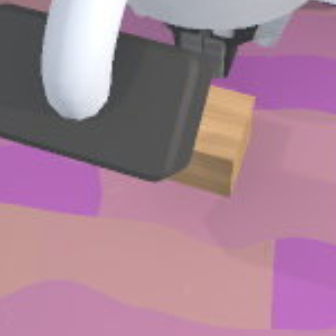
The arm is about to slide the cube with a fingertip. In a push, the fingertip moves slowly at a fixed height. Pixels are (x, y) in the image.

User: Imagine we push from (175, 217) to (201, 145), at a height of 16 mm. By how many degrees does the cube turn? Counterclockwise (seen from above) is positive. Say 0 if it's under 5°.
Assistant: 0
